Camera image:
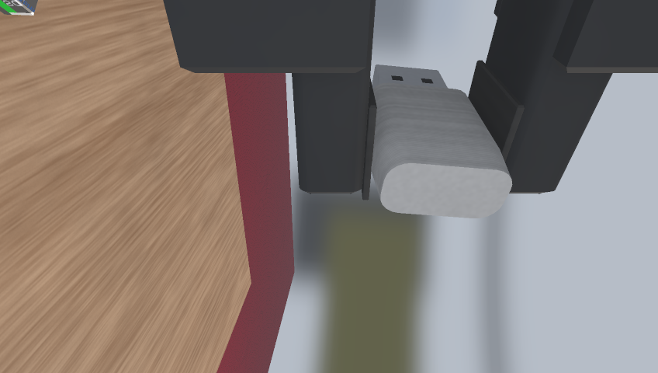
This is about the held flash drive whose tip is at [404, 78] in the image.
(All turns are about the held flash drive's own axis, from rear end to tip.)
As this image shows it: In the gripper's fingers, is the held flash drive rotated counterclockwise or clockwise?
clockwise
